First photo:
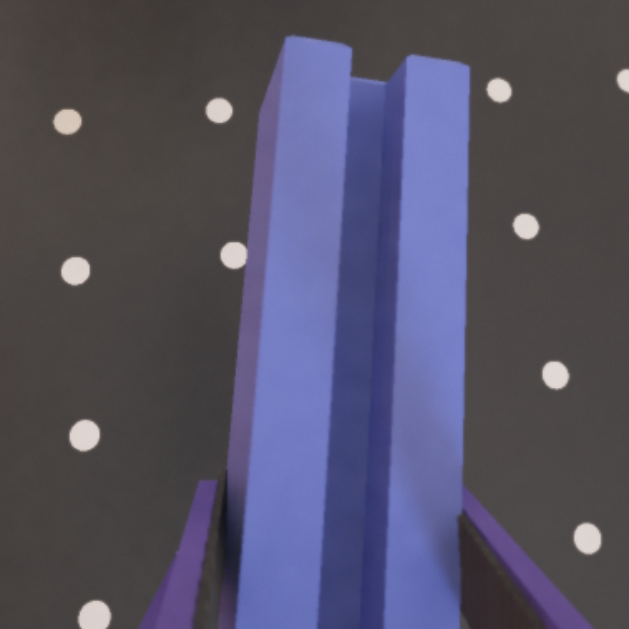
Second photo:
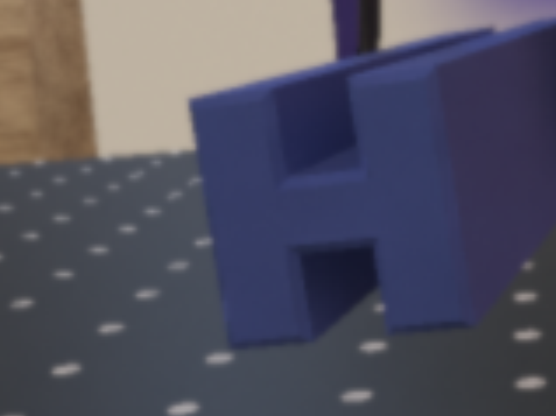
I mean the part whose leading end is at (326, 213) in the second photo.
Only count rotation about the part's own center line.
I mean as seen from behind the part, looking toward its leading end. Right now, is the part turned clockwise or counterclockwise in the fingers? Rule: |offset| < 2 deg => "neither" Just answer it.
Clockwise
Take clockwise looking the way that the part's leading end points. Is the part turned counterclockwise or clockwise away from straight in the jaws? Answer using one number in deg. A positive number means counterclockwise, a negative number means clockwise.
-7.8
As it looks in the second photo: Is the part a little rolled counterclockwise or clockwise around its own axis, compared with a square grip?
Counterclockwise
